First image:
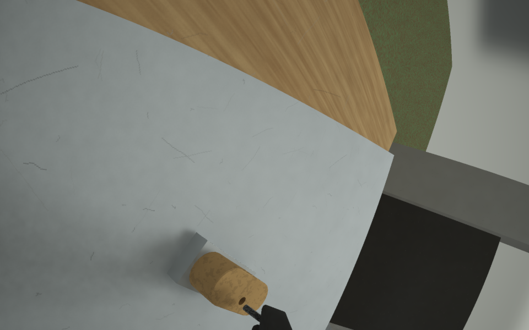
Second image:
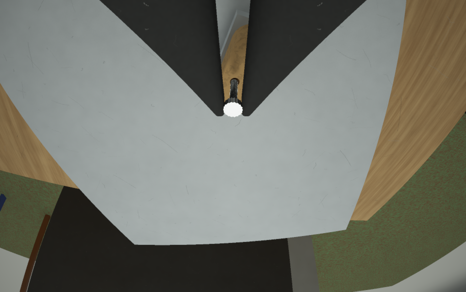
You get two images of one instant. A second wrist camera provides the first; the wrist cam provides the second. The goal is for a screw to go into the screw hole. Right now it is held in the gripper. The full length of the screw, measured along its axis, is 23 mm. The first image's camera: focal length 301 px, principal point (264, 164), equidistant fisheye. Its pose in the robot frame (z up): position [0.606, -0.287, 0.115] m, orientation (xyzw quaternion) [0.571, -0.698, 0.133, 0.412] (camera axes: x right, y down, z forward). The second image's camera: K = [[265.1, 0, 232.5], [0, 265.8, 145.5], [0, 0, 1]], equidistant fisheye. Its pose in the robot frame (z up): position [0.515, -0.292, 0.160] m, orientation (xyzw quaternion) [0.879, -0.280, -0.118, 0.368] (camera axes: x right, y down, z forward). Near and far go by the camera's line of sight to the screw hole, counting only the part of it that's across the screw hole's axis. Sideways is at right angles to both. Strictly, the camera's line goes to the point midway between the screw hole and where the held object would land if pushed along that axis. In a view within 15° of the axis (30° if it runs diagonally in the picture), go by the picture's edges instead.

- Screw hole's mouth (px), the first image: (242, 301)
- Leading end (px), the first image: (244, 306)
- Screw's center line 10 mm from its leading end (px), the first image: (258, 317)
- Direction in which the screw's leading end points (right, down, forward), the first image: [-0.75, -0.33, 0.58]
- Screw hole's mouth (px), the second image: (234, 81)
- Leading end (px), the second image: (234, 82)
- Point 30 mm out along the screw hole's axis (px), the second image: (234, 114)
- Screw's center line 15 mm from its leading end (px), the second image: (233, 98)
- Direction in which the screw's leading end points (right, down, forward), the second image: [0.03, -0.75, 0.66]
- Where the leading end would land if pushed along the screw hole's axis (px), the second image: (234, 77)
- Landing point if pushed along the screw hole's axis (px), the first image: (238, 302)

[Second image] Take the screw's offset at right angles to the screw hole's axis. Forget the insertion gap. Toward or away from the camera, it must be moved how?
Away from the camera

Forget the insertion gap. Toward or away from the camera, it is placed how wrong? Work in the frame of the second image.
Too much toward the camera

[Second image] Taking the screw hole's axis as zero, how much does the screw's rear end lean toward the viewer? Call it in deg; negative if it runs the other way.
-3.5

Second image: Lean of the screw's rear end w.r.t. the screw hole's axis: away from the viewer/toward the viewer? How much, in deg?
Away, 3.5°

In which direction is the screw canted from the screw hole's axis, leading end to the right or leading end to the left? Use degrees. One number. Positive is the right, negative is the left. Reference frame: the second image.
1.7
